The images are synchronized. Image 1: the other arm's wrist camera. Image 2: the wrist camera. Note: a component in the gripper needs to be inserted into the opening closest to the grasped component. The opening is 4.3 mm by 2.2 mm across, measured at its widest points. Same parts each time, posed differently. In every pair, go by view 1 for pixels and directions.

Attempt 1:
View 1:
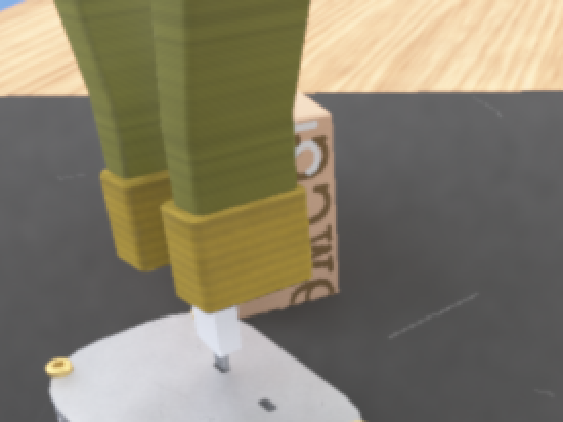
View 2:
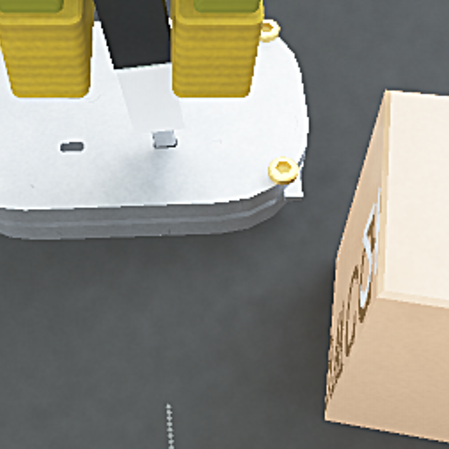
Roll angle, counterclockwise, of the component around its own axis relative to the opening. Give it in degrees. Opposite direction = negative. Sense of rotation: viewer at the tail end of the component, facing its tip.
0
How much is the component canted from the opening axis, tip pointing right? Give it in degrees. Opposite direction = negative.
0
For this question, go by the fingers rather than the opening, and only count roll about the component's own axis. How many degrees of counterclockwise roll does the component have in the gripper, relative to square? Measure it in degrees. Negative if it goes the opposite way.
0
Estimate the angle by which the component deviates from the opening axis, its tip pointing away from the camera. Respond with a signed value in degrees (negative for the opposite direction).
+6
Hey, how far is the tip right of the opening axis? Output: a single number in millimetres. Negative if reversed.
+0.2

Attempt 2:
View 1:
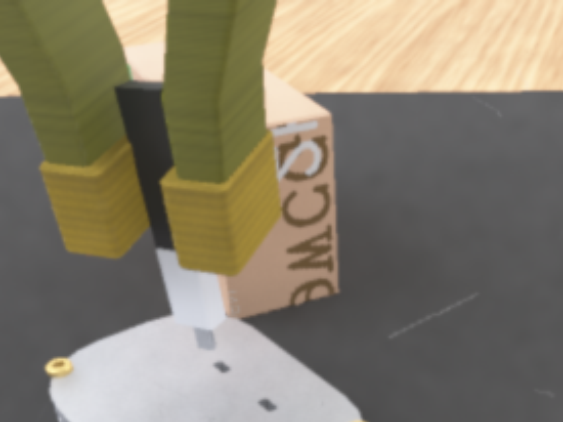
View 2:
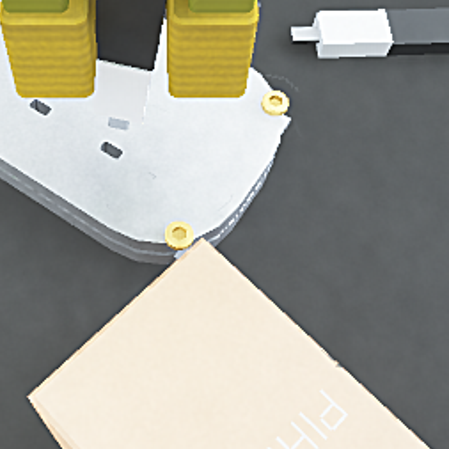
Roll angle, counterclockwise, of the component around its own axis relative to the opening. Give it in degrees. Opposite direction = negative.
+23
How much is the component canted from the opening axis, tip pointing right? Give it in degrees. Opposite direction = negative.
+4
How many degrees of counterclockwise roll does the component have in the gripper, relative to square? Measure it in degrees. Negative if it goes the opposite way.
-11
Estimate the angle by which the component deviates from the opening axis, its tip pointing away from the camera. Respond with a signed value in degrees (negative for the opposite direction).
-3
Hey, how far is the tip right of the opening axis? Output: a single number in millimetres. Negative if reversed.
-2.2

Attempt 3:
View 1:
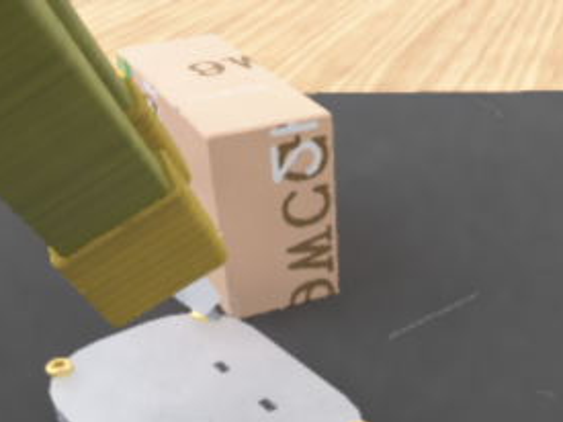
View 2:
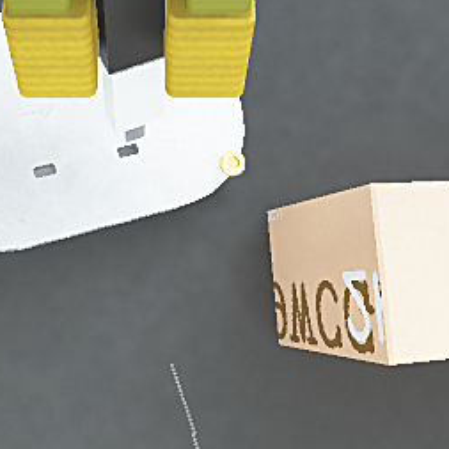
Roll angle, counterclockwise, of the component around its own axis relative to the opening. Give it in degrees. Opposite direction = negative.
+5
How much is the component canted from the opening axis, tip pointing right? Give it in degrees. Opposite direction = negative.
+22
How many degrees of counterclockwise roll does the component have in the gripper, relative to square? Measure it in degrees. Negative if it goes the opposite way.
+24
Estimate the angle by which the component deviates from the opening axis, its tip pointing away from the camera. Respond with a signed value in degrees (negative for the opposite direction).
+18
